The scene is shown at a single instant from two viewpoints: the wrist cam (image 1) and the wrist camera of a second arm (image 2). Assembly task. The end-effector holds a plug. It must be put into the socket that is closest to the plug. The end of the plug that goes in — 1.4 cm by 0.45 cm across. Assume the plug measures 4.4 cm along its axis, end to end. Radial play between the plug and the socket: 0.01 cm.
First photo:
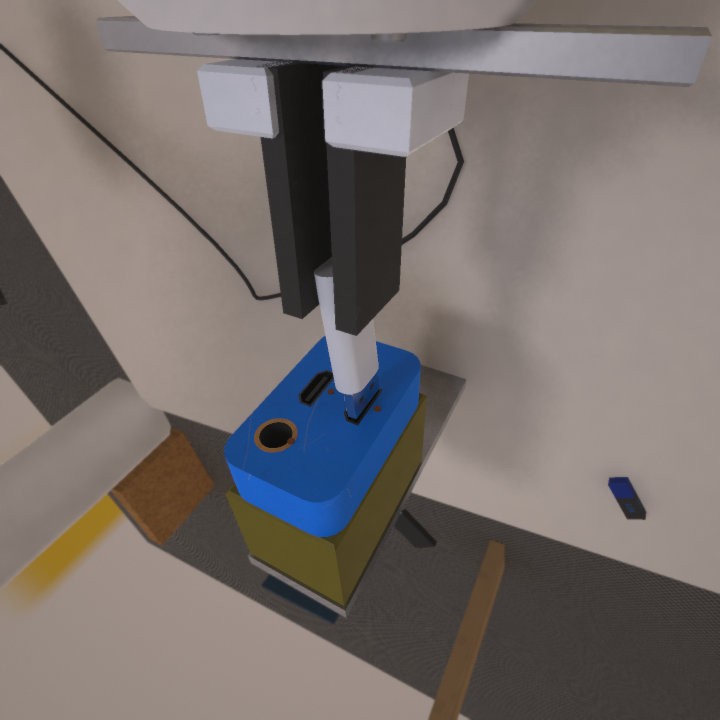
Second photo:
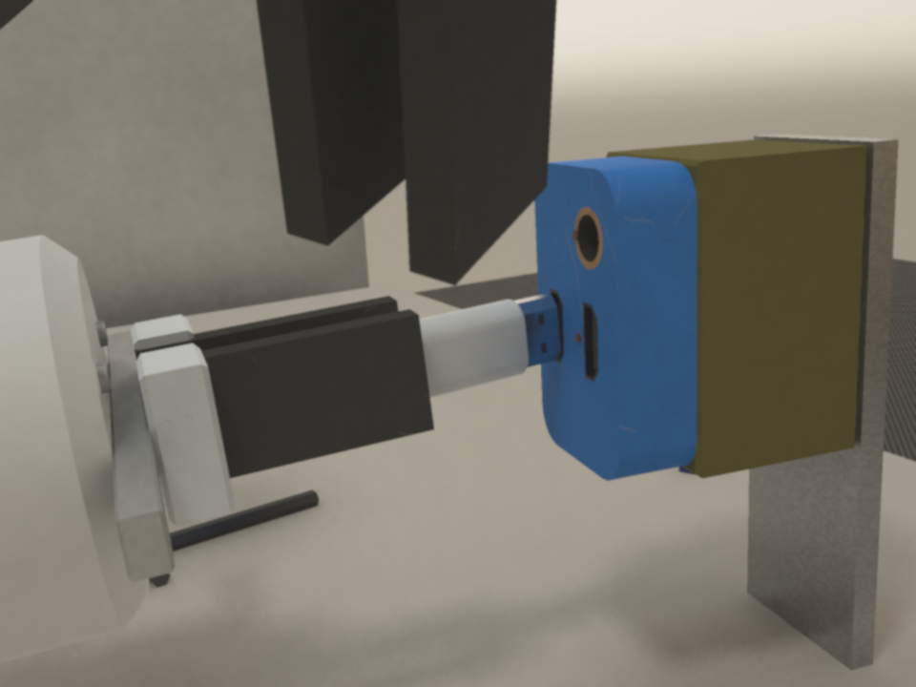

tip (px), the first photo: [361, 401]
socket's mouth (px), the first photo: [361, 403]
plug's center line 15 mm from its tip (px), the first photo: [355, 360]
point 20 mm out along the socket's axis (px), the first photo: [358, 351]
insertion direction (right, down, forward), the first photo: [0.04, 0.74, 0.67]
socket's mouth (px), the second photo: [557, 326]
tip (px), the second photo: [554, 327]
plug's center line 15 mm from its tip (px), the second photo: [492, 342]
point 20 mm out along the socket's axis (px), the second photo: [468, 339]
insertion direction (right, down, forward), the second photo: [0.94, -0.13, 0.31]
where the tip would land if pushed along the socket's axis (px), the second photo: [557, 327]
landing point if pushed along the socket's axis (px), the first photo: [361, 403]
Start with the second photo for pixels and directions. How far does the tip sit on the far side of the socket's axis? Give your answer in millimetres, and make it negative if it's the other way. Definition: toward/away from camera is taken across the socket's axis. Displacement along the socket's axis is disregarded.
0.0
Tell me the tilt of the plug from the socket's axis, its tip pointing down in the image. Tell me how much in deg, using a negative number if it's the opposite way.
-5
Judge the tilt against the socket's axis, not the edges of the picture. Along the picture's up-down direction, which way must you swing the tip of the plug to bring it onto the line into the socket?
Downward
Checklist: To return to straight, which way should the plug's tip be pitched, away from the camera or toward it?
The tip should be pitched 6° toward the camera.
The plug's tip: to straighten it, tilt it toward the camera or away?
Toward, by 6°.
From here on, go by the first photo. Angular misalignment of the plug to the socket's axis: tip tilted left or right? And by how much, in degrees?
4° right
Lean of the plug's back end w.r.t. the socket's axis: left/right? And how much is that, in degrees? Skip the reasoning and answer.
4° left
